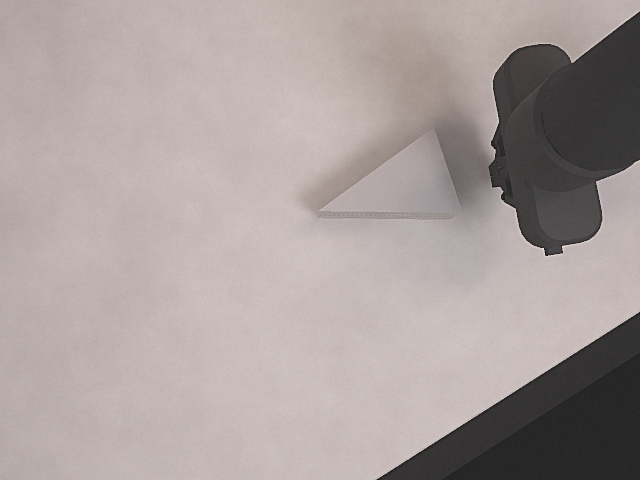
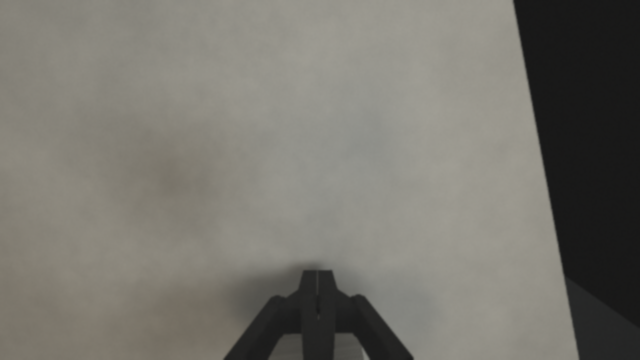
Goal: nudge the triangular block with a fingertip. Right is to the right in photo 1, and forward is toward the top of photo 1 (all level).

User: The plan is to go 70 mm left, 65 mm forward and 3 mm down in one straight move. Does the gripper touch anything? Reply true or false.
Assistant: true
